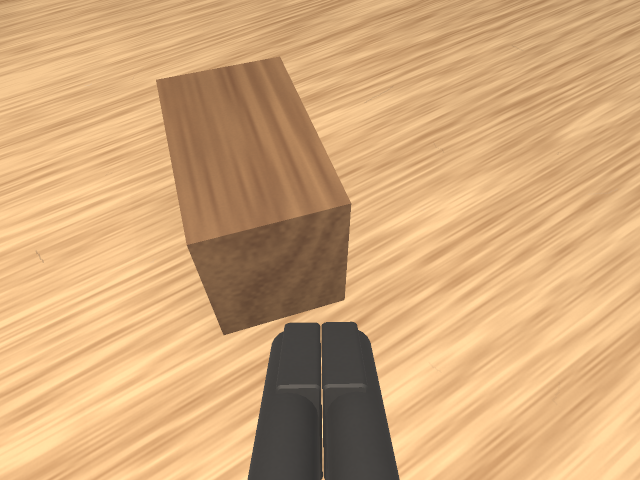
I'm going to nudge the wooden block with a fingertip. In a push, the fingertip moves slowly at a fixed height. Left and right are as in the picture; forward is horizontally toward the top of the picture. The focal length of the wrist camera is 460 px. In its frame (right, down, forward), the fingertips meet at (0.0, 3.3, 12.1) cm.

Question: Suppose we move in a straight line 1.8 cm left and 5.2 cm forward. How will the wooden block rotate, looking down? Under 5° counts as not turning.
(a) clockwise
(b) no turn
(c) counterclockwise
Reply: b

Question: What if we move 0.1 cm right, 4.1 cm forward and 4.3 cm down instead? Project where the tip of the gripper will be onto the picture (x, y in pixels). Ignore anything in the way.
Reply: (324, 306)
